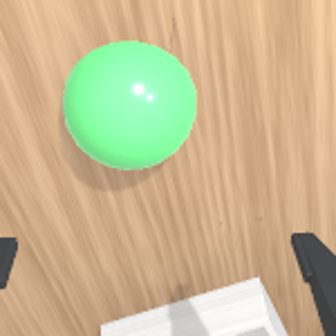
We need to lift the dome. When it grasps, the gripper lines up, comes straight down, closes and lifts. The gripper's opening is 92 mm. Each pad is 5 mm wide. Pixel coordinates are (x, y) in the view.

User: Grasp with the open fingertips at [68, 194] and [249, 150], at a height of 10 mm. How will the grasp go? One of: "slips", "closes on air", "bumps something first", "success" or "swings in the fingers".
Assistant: closes on air
